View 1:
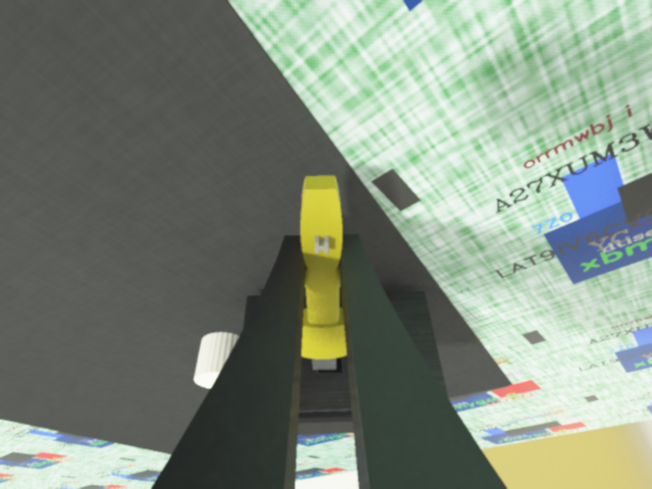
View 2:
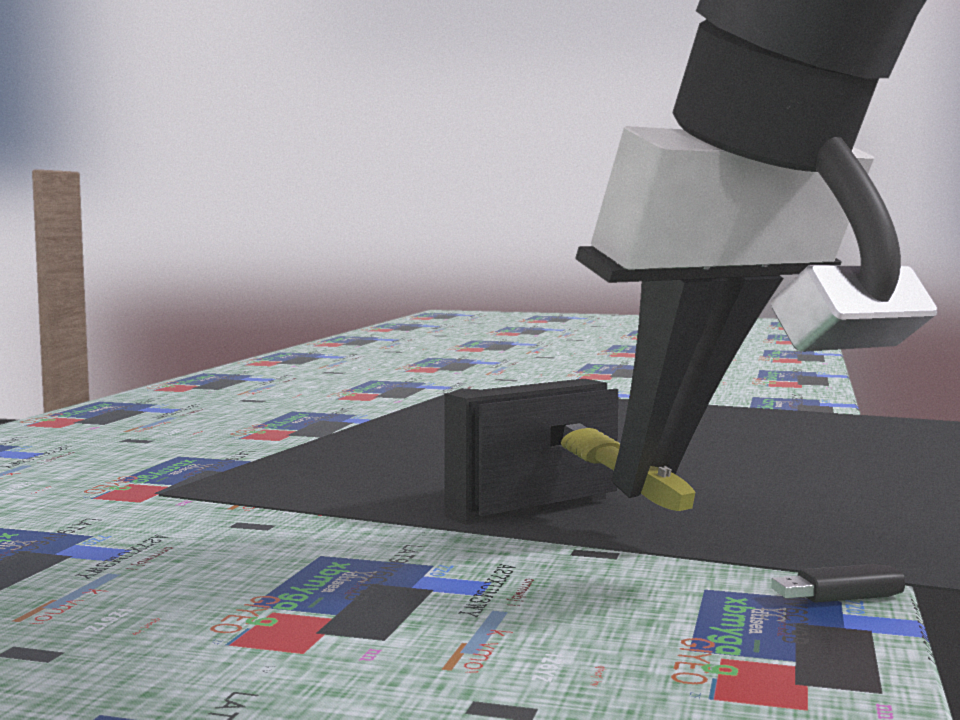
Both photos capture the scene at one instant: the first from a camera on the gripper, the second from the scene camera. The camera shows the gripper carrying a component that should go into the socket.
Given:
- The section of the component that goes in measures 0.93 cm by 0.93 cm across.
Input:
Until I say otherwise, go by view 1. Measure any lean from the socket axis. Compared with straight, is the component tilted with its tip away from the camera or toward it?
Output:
It's tilted with its tip toward the camera.
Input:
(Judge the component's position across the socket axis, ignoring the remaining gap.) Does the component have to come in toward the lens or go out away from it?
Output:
out
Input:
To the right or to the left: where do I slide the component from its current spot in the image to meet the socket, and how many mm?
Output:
To the right, 2.3 mm
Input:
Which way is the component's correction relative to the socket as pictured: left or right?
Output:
Right
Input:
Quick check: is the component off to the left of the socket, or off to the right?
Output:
It's off to the left.
